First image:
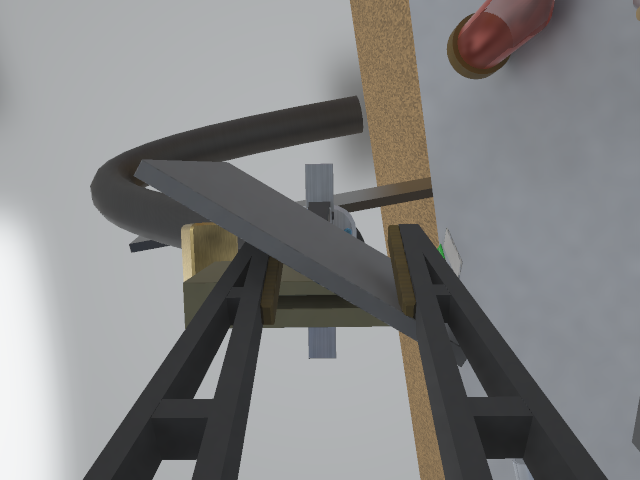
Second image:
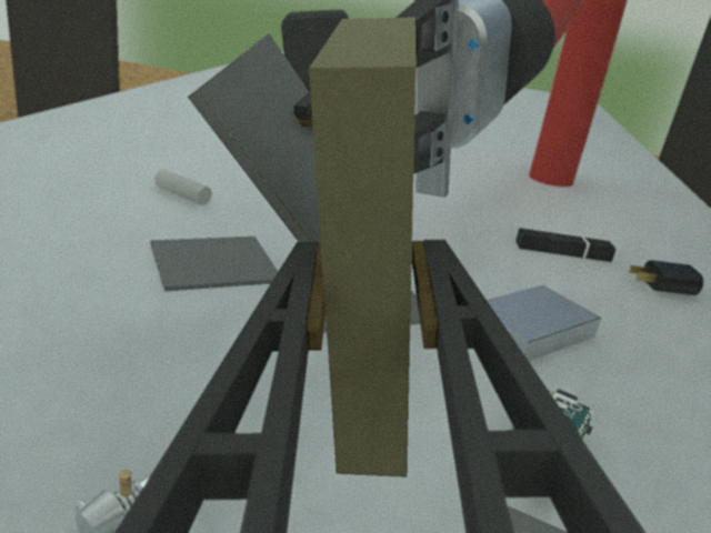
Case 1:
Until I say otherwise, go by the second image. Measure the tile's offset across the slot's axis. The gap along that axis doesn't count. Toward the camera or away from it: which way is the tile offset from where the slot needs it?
Away
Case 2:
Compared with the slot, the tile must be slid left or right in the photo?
Right
